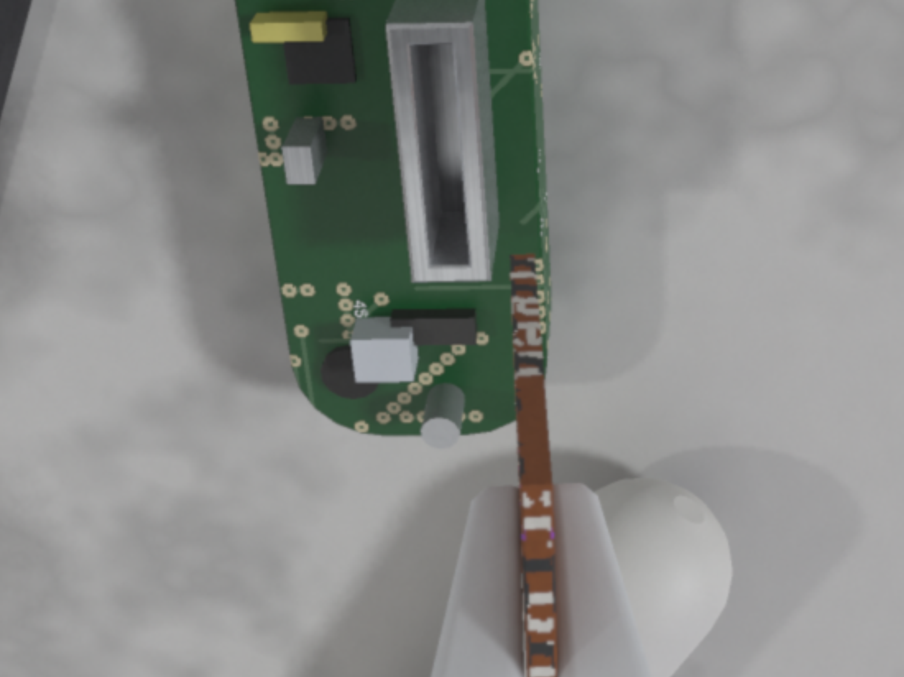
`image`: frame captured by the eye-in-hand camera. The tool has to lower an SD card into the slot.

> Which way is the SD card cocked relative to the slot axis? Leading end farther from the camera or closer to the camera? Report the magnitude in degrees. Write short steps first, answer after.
If it were straight, the SD card would be seen about 35° from end-on
It's seen about 33° from end-on
Its rear end leans 35 - 33 = 2° closer to the camera, so its leading end points farther from the camera
So: 2 degrees farther
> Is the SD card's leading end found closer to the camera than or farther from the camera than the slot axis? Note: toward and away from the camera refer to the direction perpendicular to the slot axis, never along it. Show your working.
Leading end at (526,373), slot at (440,160)
Gap along the axis ≈ 32.1 mm
Pushed straight in, it lands at (541,202)
Its miss has a component of 25.2 px farther from the camera
Scale that way ≈ 8.23 px/mm
Offset = 25.2 / 8.23 = 3.1 mm
So: Farther
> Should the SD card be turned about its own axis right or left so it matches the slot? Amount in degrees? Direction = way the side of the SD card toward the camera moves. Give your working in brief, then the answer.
Across its leading end, its midline runs from (514,374) to (538,373)
Matched to the slot, that would run from (514,374) to (538,372)
So it's rolled about 1° right
So: 1 degree left
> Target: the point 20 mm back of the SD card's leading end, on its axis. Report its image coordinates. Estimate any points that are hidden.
(534,517)
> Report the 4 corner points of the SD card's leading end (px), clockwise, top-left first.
(509,253), (534,252), (541,483), (518,484)
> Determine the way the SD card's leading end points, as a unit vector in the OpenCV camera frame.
[-0.07, -0.44, 0.89]
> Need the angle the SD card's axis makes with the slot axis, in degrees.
5
